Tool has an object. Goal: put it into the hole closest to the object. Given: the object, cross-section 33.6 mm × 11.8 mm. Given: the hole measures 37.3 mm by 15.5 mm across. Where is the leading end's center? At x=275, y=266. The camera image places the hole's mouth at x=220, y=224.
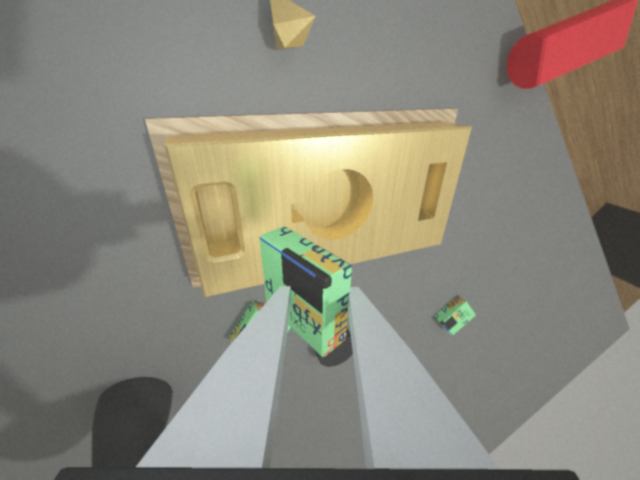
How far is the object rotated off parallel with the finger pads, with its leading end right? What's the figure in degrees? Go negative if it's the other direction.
-43

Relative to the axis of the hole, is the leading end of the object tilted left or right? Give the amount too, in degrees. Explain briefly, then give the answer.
Leading end at x=275, y=266
30 mm back along its center line: x=328, y=307
If it were straight, that would be at x=297, y=320
The difference has a component of 34.5 px right
At about 3.14 px/mm, that's 34.5 / 3.14 = 11.0 mm
Its rear end leans asin(11.0 / 30) = 22° that way, so its leading end points left
Answer: 22° left

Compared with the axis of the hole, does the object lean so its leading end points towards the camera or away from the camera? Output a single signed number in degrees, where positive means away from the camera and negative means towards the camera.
-4

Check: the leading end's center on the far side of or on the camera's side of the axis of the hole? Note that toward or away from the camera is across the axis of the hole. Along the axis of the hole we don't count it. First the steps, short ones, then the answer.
Leading end at x=275, y=266, hole at x=220, y=224
Gap along the axis ≈ 37.5 mm
Pushed straight in, it lands at x=257, y=226
Its miss has a component of 11.1 px away from the camera
Scale that way ≈ 1.85 px/mm
Offset = 11.1 / 1.85 = 6.0 mm
Answer: far side
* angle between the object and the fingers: 43°
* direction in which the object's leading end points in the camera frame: [-0.68, -0.38, 0.62]
